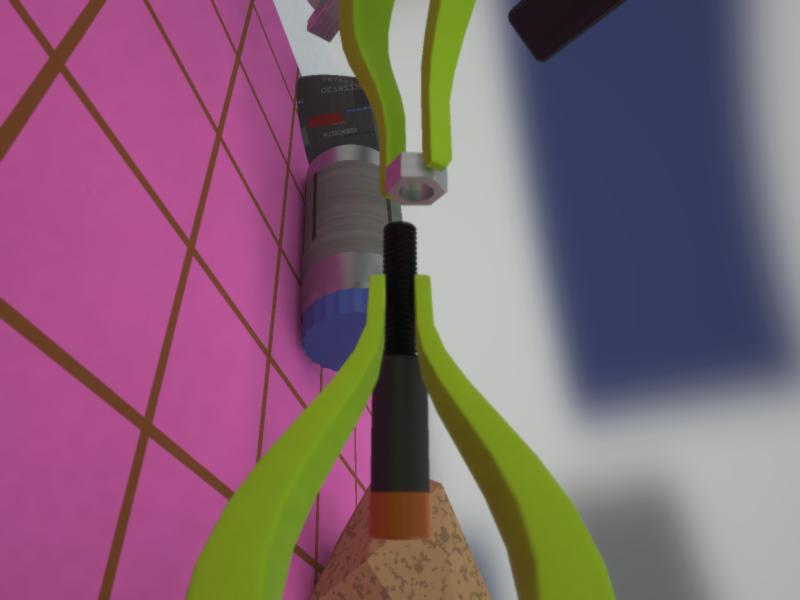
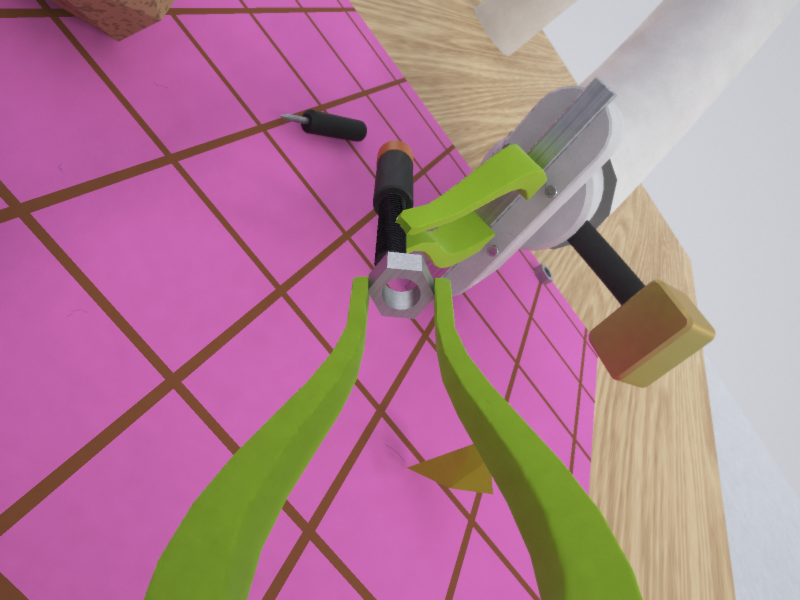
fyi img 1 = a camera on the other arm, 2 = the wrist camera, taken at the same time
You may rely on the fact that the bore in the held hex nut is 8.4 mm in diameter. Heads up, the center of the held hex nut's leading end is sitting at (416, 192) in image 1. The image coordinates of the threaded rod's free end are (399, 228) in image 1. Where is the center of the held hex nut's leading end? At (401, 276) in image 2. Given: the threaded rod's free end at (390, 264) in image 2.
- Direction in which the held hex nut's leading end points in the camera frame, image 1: [-0.01, 0.94, -0.35]
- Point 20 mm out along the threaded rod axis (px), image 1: (399, 155)

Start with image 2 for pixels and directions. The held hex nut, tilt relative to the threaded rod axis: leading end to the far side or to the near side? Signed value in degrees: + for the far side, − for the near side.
0
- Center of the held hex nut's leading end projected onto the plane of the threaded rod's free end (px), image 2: (401, 254)

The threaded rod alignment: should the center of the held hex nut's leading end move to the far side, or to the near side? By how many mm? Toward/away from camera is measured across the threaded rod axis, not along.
Far side, 2.9 mm
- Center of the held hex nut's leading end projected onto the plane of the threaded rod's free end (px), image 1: (417, 227)
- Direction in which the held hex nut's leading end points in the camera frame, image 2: [0.01, -0.59, 0.81]
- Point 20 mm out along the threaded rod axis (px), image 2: (387, 315)

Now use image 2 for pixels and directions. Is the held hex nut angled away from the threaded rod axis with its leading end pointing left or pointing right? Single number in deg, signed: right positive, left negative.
0
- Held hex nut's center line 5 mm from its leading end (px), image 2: (401, 289)
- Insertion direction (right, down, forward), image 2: [0.01, -0.60, 0.80]
